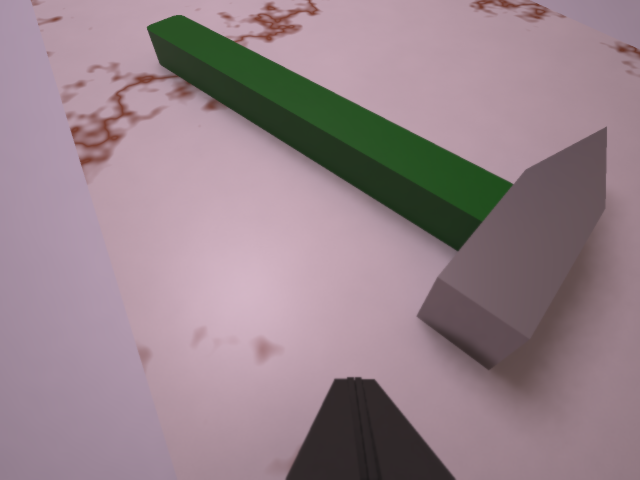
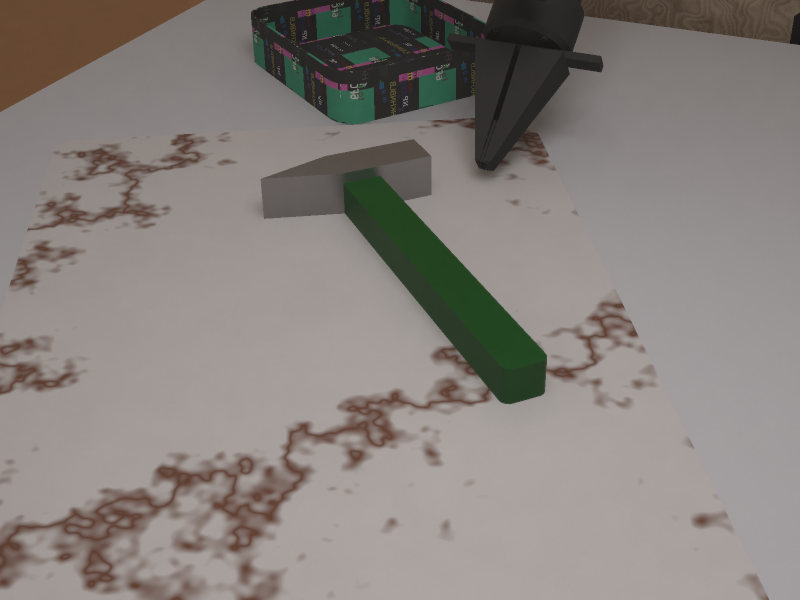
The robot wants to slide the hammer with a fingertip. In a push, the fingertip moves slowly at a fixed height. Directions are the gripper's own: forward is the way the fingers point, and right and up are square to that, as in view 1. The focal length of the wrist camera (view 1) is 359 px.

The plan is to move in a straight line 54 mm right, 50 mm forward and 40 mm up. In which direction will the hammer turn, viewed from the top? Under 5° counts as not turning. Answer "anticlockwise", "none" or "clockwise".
none

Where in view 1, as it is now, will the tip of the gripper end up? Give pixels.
(485, 222)

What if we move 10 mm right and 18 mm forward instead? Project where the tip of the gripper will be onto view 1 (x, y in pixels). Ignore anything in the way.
(378, 358)
